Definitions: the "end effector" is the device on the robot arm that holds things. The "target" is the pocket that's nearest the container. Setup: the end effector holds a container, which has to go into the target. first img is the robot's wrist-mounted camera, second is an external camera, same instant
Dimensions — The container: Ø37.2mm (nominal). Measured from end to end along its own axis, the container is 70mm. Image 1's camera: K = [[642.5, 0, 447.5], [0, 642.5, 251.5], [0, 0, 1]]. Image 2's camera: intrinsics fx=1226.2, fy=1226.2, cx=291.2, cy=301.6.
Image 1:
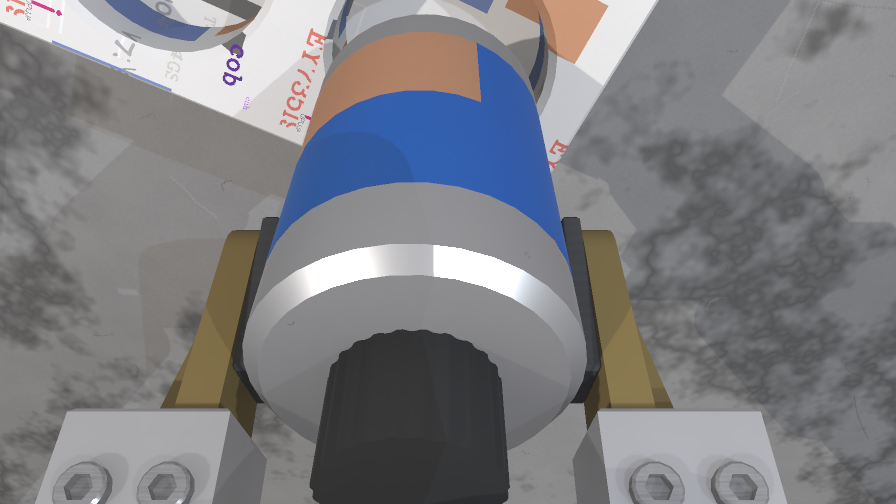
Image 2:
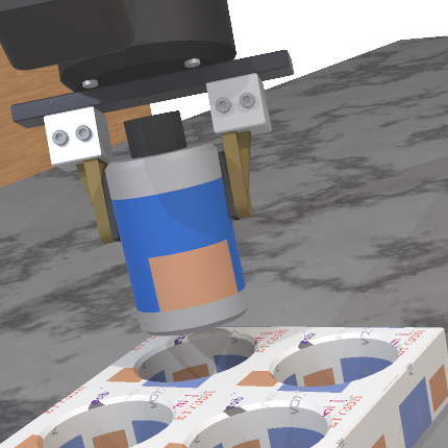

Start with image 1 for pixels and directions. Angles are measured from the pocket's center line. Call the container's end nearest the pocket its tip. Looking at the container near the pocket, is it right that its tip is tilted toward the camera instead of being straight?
Yes
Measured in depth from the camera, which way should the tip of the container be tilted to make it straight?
Away from the camera
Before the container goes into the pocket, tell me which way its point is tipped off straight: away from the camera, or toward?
Toward
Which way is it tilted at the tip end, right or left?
left
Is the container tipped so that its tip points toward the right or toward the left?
Its tip points toward the left.
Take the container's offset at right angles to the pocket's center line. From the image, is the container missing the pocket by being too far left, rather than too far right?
Yes
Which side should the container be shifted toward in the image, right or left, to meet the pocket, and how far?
Right, 1 mm
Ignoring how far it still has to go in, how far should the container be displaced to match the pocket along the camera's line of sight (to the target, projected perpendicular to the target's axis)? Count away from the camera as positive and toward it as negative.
-5 mm
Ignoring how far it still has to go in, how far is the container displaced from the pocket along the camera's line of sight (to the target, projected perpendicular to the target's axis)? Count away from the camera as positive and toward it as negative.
+5 mm
